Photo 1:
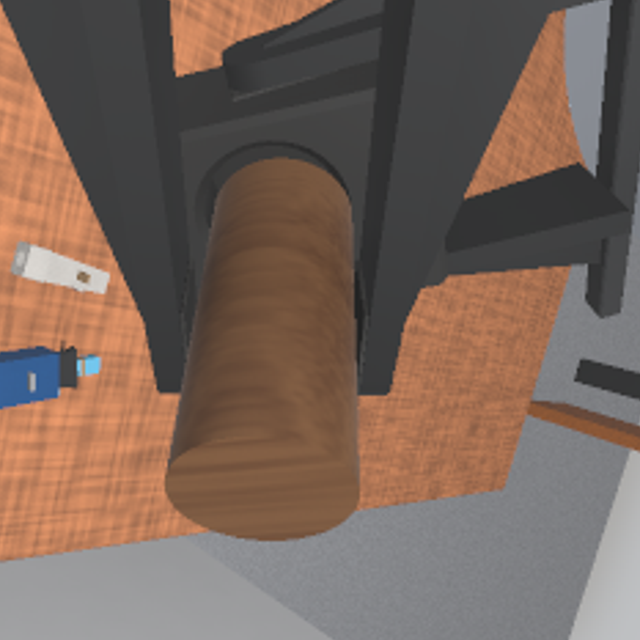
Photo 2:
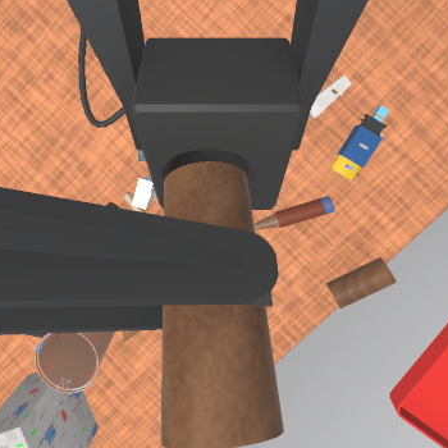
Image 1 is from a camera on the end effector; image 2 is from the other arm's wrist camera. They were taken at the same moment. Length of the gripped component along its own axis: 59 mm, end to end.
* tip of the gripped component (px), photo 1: (282, 219)
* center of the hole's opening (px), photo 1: (273, 215)
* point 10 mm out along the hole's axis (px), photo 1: (272, 244)
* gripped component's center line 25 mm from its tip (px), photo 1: (275, 312)
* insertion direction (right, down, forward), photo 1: [0.00, -0.69, 0.73]
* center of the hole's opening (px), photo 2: (208, 176)
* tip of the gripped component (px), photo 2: (205, 182)
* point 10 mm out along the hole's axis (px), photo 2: (208, 205)
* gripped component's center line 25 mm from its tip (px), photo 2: (211, 266)
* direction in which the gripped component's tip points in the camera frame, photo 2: [-0.08, -0.83, 0.56]
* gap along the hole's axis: 3.4 mm
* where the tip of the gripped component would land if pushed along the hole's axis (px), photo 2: (206, 173)
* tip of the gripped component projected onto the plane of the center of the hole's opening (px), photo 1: (282, 209)

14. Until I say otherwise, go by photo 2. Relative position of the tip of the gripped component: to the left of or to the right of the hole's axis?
left

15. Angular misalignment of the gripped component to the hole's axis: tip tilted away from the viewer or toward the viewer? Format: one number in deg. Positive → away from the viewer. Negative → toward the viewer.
-4

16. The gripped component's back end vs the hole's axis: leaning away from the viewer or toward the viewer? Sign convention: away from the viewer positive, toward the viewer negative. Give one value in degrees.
4

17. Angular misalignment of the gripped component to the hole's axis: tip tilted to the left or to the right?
left

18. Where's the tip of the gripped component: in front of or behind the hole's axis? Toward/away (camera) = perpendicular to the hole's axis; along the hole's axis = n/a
in front

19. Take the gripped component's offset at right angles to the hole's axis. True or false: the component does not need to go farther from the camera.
False

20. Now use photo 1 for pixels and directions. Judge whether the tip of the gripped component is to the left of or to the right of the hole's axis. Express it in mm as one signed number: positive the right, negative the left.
1.9

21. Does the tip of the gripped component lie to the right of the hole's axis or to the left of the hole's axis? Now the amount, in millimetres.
right, 1.9 mm
